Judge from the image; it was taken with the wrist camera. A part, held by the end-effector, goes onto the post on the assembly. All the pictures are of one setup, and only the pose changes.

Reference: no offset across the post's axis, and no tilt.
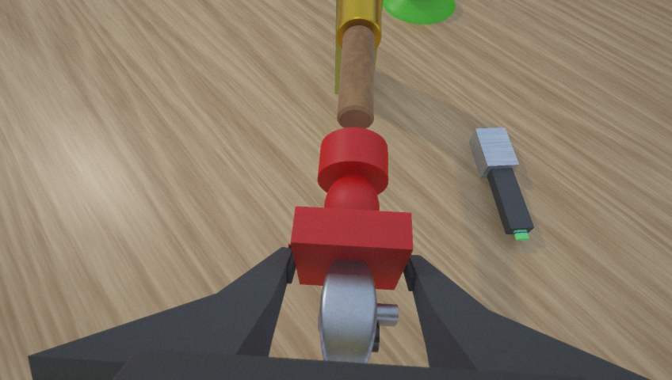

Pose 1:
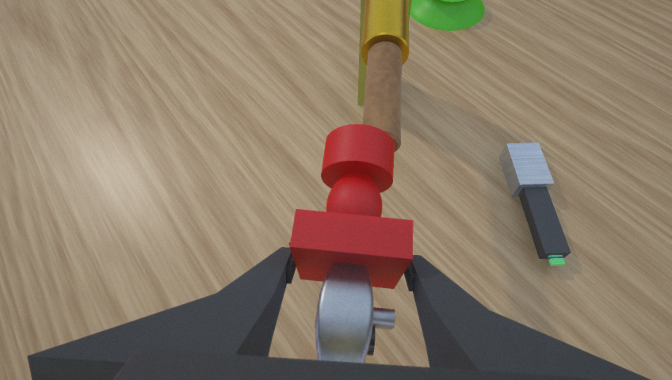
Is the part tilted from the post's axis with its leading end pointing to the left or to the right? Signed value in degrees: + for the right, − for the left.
1
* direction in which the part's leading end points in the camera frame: [0.10, -0.89, 0.45]
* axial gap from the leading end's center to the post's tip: 1.1 mm

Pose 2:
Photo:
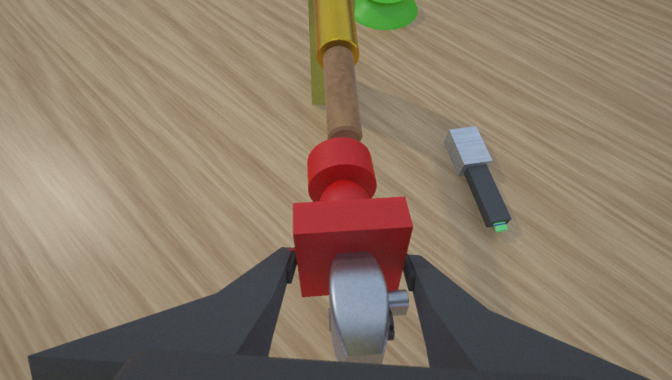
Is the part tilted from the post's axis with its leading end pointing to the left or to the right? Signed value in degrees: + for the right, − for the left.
-2
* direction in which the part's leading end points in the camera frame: [-0.08, -0.73, 0.68]
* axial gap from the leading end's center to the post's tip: 13.2 mm
